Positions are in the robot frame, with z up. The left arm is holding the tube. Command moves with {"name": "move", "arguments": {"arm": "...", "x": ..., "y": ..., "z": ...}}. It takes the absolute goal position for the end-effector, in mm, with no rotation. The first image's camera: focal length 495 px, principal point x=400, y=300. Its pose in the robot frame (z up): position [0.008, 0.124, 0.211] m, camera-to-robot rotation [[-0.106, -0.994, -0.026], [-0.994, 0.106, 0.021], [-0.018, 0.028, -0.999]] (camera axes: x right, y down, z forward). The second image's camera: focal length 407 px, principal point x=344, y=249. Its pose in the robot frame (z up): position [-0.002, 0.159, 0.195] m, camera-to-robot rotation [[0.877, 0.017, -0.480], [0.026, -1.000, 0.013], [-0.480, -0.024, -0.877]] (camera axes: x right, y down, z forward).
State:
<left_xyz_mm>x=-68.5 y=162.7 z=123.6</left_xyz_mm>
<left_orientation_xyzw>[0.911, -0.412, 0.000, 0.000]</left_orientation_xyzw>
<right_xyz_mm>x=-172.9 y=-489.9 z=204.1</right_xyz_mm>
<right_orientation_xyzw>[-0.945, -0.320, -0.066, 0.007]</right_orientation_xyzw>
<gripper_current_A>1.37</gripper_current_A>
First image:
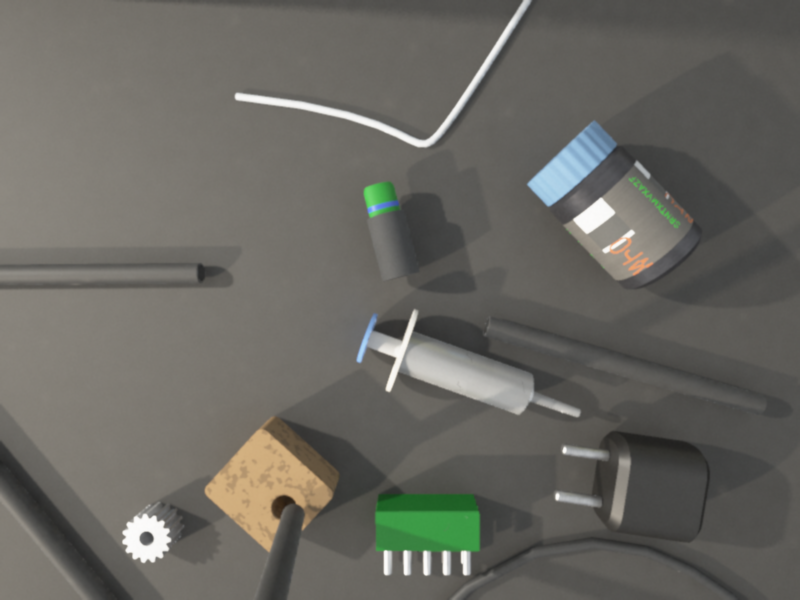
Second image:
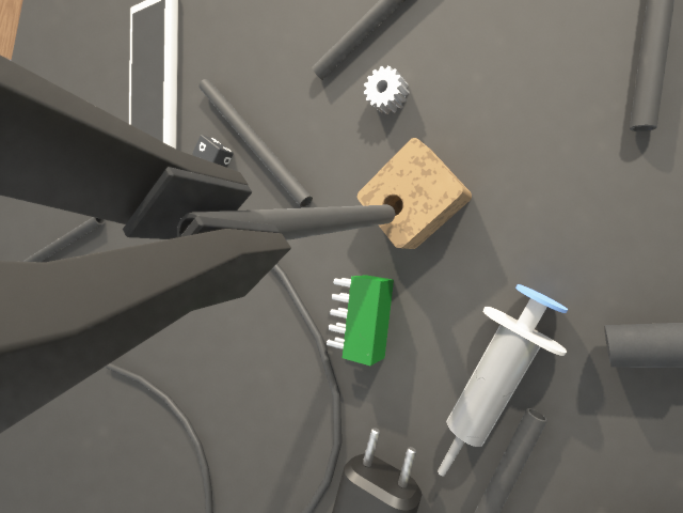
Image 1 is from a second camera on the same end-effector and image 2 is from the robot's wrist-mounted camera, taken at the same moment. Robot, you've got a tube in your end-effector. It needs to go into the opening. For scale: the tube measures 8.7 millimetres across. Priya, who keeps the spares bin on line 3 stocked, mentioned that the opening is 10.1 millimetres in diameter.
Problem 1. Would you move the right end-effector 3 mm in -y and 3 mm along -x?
{"name": "move", "arguments": {"arm": "right", "x": -175.9, "y": -492.9, "z": 204.1}}
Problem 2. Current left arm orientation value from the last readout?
[0.911, -0.412, 0.000, 0.000]
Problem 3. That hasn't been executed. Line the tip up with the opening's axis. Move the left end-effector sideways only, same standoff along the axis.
{"name": "move", "arguments": {"arm": "left", "x": -67.0, "y": 167.0, "z": 123.6}}
